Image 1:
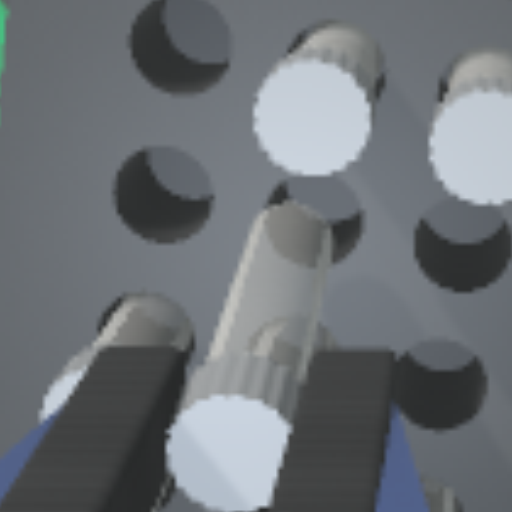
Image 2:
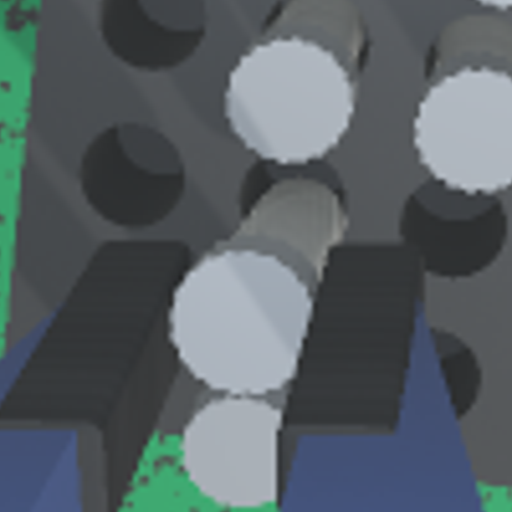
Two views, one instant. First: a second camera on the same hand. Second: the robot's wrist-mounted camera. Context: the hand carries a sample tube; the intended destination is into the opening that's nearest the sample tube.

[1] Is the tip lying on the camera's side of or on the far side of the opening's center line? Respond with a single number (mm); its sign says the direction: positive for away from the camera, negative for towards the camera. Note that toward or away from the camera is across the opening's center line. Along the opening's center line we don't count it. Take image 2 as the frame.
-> -0.6
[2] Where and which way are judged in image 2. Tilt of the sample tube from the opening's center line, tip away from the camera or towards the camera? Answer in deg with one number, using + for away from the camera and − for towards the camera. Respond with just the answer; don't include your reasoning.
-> 6
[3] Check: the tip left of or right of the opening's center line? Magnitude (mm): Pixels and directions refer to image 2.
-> 1.4 mm right
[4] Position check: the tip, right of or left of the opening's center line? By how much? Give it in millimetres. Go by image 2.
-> 1.4 mm right
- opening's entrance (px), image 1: (313, 219)
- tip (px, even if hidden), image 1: (292, 239)
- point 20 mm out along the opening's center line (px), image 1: (295, 267)
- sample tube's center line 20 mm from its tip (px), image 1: (271, 314)
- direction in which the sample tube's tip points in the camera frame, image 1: [0.00, -0.41, 0.91]
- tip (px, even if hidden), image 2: (300, 221)
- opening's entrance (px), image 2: (292, 201)
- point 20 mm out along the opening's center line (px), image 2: (272, 258)
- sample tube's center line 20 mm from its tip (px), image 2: (280, 256)
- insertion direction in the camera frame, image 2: [-0.02, -0.28, 0.96]
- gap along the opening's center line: 8.0 mm
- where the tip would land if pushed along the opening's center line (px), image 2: (307, 199)
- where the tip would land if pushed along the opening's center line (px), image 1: (299, 221)
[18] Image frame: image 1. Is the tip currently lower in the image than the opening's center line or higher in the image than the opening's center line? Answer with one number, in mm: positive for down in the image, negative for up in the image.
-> 0.1
